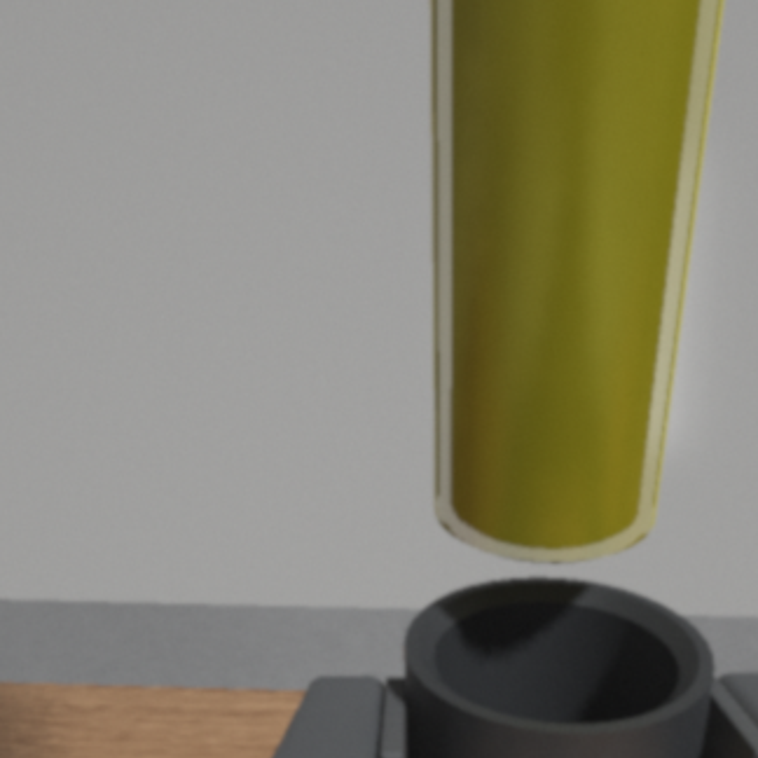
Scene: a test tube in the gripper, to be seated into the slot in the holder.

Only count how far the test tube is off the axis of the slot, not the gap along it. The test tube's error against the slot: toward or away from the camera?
Away
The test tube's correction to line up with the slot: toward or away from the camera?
Toward
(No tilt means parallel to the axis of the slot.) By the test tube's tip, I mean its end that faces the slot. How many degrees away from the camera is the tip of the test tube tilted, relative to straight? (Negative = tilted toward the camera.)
5°
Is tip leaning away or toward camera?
away
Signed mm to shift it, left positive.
-2.5 mm
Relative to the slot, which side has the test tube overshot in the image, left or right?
Left
